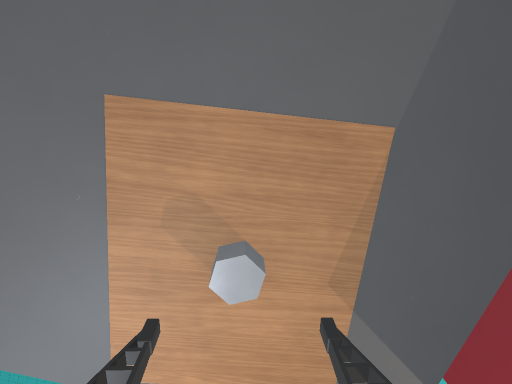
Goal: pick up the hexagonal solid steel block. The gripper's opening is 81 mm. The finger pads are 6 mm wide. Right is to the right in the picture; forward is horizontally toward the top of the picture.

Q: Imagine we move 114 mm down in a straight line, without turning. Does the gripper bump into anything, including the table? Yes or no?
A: No
